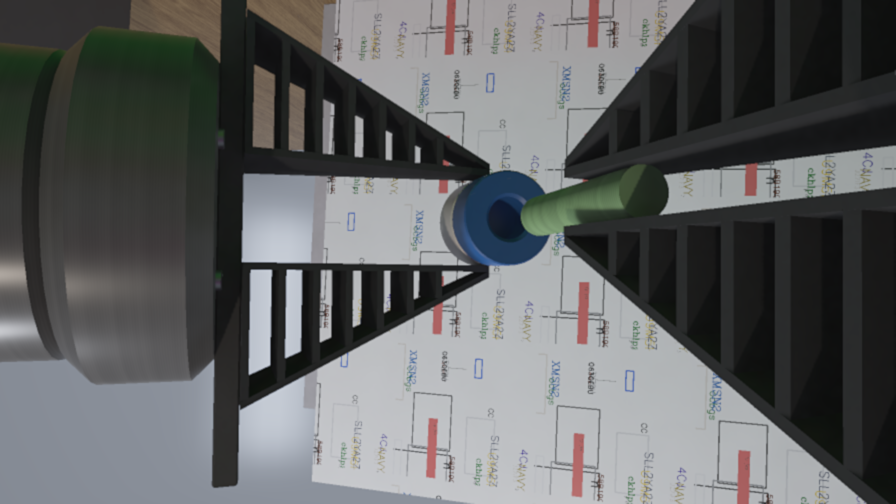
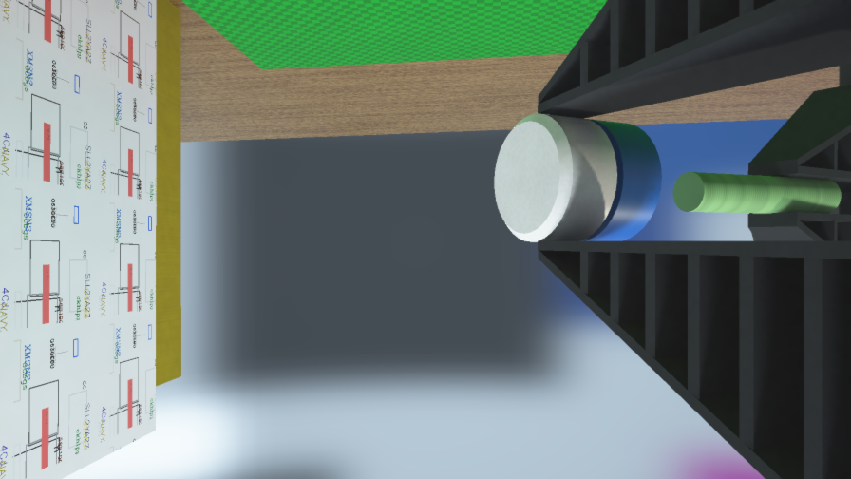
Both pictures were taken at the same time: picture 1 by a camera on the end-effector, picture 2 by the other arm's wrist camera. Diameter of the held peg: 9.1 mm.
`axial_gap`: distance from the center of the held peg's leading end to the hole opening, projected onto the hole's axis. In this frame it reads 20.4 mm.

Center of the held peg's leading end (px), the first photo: [539, 216]
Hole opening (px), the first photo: [509, 217]
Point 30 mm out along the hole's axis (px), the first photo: [563, 206]
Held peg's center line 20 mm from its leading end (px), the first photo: [576, 207]
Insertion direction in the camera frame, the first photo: [-0.28, 0.03, 0.96]
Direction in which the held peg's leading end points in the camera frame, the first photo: [-0.22, 0.03, 0.97]
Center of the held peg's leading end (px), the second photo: [688, 191]
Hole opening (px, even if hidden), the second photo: [616, 182]
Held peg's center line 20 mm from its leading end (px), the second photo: [751, 194]
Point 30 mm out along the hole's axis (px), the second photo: [712, 188]
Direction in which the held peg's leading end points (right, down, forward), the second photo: [-0.93, 0.00, -0.36]
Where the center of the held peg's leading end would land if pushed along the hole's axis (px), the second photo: [620, 188]
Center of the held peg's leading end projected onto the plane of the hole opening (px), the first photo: [505, 222]

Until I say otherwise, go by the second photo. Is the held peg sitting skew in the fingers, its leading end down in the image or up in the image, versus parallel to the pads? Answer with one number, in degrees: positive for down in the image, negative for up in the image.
1

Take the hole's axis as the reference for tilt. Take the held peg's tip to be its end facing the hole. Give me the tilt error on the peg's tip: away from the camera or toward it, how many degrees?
Away from the camera, 4°

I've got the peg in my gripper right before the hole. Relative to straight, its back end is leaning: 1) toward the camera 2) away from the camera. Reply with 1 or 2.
1

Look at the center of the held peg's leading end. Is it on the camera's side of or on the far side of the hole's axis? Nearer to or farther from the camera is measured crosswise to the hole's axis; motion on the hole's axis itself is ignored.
Camera's side

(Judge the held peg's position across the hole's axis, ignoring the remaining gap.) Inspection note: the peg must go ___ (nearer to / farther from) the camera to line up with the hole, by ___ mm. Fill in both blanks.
Farther from, 1 mm

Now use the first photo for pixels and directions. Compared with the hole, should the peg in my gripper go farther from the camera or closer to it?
It should go farther from the camera.
